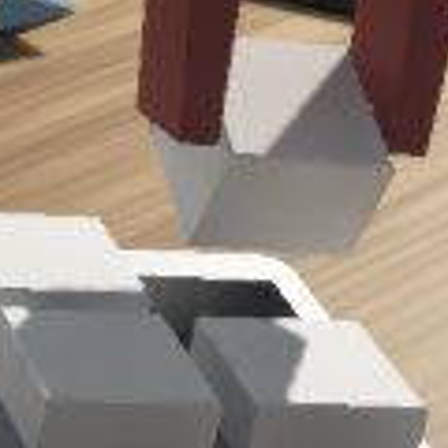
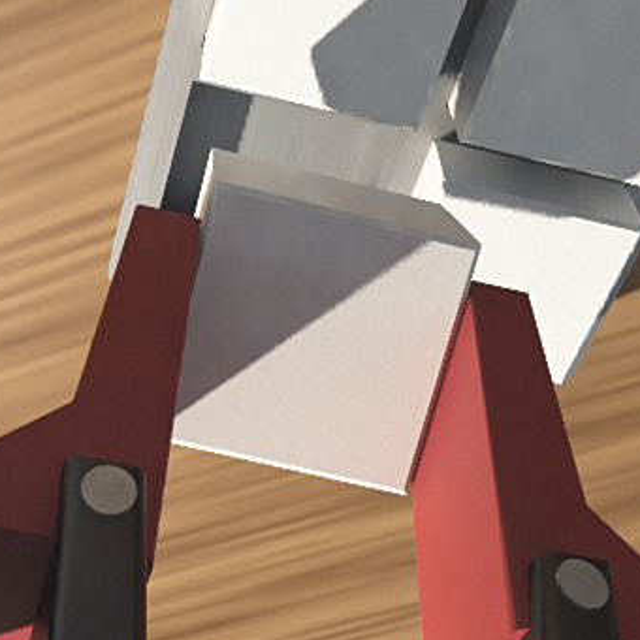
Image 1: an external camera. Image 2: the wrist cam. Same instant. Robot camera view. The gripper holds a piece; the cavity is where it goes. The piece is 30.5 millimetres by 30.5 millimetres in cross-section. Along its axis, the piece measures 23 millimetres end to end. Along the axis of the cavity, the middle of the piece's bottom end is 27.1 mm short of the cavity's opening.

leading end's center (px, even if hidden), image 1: [245, 191]
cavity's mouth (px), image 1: [223, 317]
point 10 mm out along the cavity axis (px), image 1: [235, 268]
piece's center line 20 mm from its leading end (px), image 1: [284, 112]
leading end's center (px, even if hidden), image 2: [296, 285]
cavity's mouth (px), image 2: [268, 193]
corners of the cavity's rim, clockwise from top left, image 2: [192, 80], [397, 130], [336, 294], [148, 252]
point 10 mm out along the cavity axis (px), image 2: [268, 229]
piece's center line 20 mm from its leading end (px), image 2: [310, 334]
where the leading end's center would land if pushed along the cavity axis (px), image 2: [293, 180]
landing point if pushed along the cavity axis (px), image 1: [214, 325]
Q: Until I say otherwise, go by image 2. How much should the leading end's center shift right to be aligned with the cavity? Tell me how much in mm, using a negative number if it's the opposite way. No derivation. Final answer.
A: -3.8
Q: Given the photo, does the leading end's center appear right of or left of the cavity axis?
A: right
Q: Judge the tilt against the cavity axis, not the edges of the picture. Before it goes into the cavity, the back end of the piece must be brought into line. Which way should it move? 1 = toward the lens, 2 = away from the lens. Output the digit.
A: 2
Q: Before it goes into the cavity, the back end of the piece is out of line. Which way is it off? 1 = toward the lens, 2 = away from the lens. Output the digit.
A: 1
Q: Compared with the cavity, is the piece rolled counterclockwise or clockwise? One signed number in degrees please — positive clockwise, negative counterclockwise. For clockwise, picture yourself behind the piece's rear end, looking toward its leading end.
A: 0
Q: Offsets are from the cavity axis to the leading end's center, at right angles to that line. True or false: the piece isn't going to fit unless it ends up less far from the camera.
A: False
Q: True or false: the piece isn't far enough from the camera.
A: True
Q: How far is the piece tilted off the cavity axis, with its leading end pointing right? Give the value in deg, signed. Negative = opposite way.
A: -4
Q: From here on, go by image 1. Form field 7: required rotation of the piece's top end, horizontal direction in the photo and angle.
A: Left, 10°
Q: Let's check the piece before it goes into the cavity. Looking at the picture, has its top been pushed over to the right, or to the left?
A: Right
